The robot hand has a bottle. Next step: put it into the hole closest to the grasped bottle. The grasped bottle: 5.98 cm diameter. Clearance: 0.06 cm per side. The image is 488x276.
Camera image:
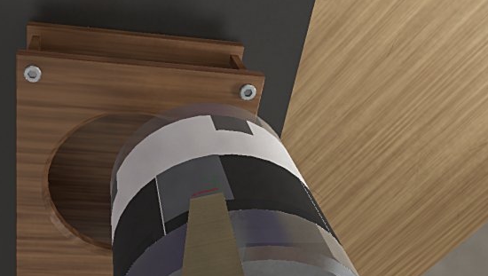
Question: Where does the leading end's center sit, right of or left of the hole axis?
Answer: right
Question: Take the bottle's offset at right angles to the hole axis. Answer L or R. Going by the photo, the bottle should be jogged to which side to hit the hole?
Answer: L
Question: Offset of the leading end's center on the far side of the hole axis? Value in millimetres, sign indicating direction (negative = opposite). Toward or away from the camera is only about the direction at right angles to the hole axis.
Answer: -10.8
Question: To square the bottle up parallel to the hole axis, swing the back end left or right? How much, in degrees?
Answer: 0 degrees
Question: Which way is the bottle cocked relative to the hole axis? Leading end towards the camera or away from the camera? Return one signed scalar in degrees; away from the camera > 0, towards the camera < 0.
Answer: -1
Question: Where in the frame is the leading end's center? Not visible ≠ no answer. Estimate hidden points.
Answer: [199, 181]
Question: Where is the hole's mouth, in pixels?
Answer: [129, 189]
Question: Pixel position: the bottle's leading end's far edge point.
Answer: [208, 245]
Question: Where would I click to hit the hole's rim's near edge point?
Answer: [113, 116]
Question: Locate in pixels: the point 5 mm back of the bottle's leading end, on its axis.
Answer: [202, 189]
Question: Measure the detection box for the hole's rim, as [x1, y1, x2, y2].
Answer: [47, 115, 209, 253]
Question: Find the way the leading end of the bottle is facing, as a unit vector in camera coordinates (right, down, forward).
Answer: [-0.10, -0.51, 0.85]
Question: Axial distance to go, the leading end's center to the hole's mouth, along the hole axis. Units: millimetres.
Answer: 20.6 mm
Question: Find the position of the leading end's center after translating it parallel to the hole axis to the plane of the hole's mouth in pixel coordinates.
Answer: [191, 152]
